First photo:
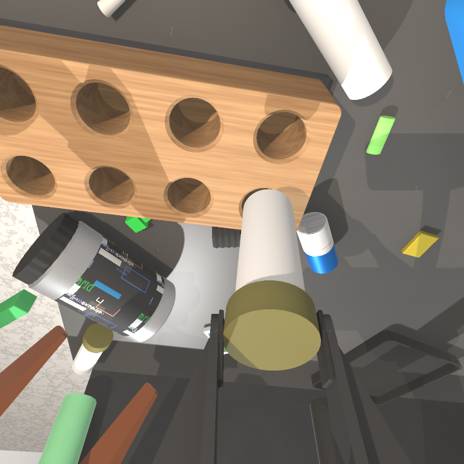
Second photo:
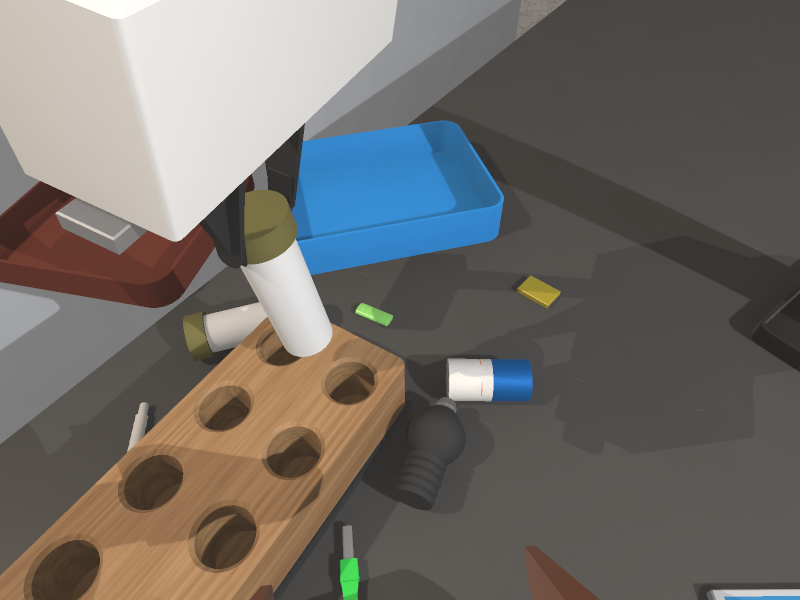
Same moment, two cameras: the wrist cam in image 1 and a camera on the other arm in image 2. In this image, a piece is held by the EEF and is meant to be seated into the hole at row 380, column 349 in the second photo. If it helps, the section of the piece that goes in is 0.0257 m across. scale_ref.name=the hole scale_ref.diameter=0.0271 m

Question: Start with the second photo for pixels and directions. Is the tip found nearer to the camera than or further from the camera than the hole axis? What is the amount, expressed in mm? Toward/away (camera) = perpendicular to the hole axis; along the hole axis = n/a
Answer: 11.6 mm further
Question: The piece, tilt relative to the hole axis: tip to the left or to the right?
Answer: Right
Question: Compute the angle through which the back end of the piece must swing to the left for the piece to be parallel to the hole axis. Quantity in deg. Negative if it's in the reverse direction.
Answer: -8
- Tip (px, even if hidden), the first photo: (267, 210)
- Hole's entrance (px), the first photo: (263, 207)
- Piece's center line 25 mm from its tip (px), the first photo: (268, 238)
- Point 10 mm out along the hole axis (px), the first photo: (264, 217)
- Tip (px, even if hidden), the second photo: (308, 336)
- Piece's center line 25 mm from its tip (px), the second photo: (293, 305)
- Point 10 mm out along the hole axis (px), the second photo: (347, 369)
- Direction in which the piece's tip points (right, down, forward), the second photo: [0.15, 0.64, 0.75]
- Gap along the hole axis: 29.2 mm
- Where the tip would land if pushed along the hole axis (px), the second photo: (316, 369)
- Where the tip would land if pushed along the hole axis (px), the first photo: (263, 180)
